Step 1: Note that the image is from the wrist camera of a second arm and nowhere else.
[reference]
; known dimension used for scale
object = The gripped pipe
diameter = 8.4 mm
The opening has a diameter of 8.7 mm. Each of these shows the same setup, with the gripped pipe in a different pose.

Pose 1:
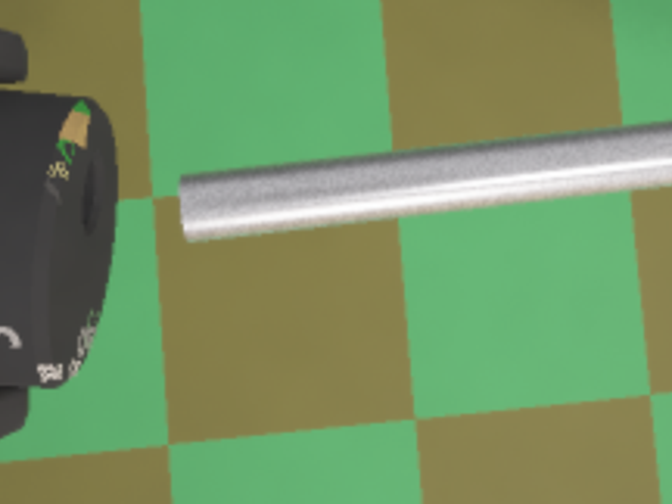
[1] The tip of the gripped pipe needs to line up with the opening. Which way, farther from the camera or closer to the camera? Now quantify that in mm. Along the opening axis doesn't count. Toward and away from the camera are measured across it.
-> Farther, 2.3 mm
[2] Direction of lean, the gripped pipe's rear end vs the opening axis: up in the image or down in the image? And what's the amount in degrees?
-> Up, 12°
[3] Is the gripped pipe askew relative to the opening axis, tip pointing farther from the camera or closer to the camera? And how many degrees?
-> Closer, 1°
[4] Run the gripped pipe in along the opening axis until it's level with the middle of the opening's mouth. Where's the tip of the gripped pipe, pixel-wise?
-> (88, 199)

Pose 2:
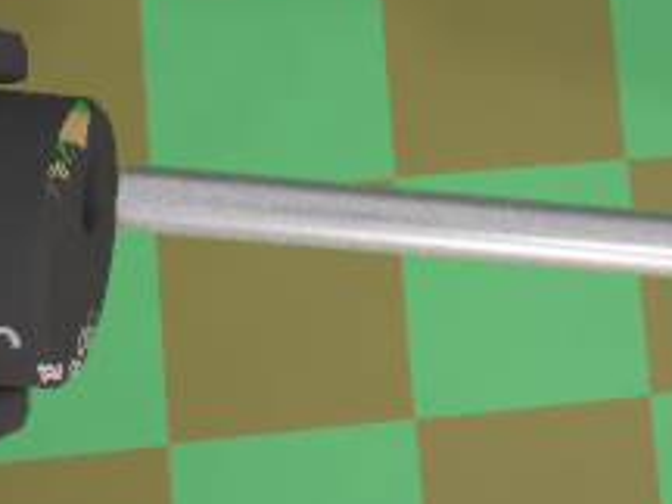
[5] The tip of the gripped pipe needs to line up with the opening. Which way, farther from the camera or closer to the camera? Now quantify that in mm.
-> 0.0 mm
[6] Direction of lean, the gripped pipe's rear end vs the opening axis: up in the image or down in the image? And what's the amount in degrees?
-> 0°
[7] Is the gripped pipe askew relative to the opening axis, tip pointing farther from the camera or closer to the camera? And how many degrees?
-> 0°
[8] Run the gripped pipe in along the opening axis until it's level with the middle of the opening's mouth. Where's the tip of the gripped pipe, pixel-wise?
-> (93, 193)

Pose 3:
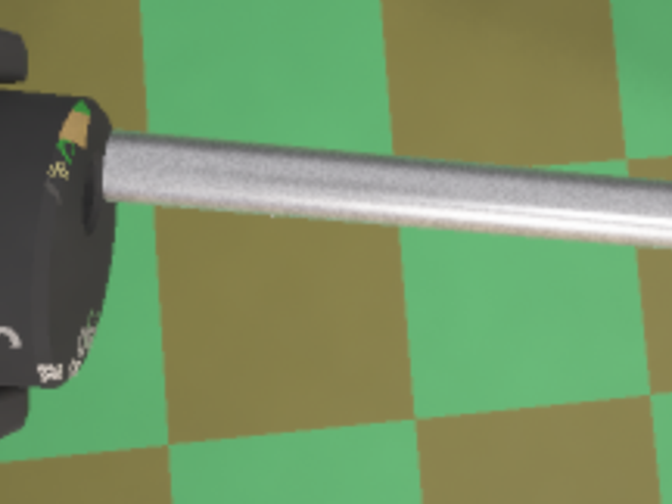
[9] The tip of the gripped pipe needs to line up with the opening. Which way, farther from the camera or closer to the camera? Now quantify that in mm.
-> Farther, 8.2 mm
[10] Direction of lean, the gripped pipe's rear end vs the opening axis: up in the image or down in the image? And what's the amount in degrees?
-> 0°
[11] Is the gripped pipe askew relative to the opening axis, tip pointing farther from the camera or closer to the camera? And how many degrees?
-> Closer, 1°
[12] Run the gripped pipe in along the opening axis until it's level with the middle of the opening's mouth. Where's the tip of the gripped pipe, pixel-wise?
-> (80, 162)

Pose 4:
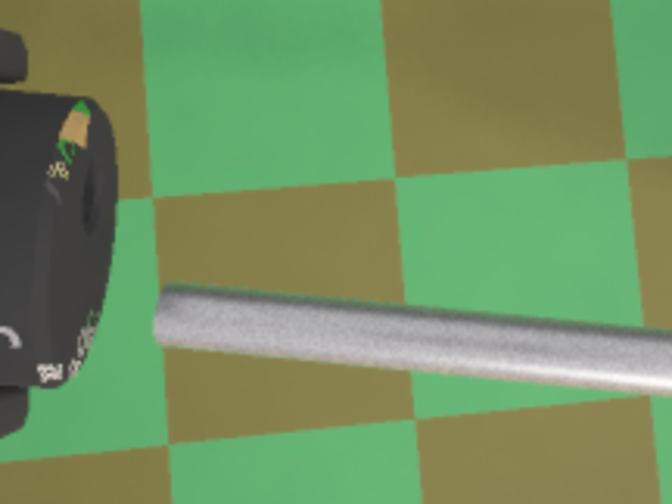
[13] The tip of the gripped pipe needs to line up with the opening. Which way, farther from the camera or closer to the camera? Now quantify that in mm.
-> Closer, 8.8 mm
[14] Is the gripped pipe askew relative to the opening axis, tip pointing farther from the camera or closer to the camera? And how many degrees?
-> Farther, 9°
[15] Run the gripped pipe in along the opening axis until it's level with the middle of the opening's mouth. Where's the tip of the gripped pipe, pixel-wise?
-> (95, 307)

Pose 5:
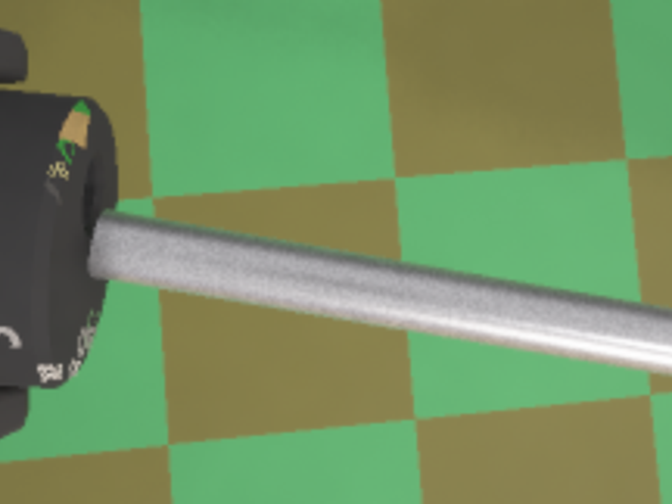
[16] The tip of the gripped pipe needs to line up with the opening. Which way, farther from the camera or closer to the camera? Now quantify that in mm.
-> Farther, 0.2 mm
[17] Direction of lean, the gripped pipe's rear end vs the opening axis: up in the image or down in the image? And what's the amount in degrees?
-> Down, 5°
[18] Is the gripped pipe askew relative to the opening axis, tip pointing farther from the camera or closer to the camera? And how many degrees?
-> Farther, 1°
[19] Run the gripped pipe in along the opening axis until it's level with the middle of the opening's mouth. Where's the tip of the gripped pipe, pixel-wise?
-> (87, 241)

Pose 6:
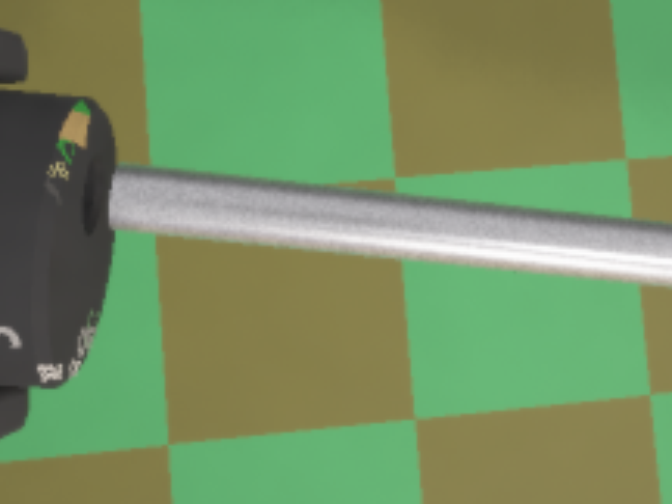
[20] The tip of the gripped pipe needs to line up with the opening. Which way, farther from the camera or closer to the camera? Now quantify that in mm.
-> 0.0 mm
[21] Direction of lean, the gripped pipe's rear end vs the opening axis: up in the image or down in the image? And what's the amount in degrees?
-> Down, 1°
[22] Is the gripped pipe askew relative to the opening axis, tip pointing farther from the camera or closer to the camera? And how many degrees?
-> Closer, 1°
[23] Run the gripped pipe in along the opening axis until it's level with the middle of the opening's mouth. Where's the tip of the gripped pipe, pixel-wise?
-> (93, 193)

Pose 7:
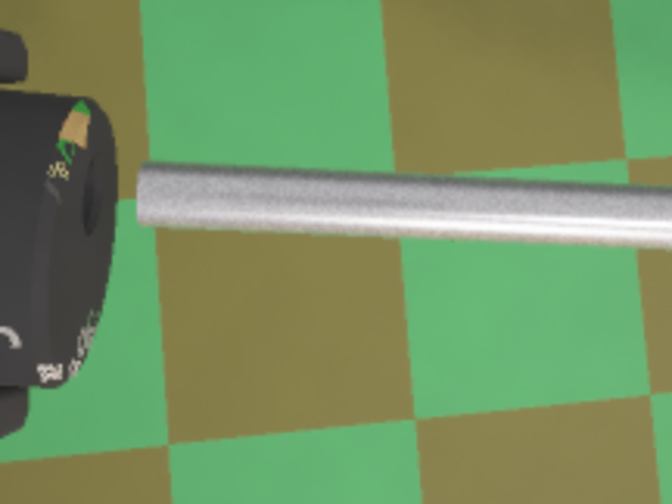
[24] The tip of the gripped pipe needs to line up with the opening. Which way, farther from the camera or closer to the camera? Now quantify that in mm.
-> Closer, 2.2 mm
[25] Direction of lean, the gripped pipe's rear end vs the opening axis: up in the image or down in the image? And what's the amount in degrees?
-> Up, 2°
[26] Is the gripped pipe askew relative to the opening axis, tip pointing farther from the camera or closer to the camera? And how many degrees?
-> 0°
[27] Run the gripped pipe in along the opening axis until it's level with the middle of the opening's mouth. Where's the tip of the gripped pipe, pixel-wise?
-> (98, 189)

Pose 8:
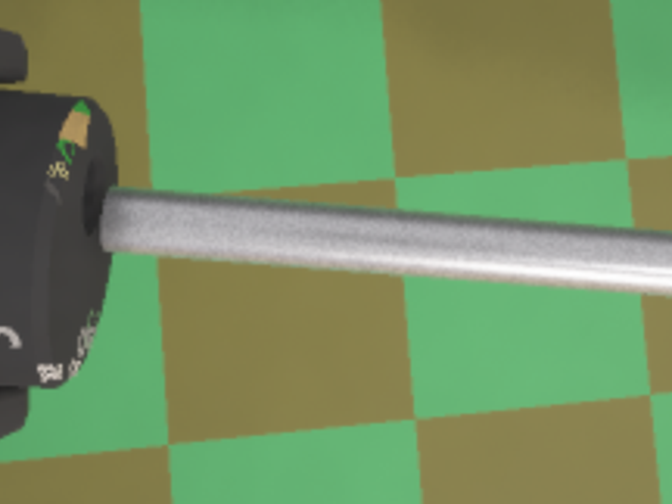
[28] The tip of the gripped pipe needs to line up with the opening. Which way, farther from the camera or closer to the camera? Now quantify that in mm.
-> Closer, 3.4 mm
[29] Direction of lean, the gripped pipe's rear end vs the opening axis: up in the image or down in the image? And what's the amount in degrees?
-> 0°
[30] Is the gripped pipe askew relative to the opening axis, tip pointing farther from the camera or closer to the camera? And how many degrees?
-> Farther, 3°
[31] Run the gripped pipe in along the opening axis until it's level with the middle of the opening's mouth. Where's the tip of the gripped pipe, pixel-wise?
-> (97, 217)
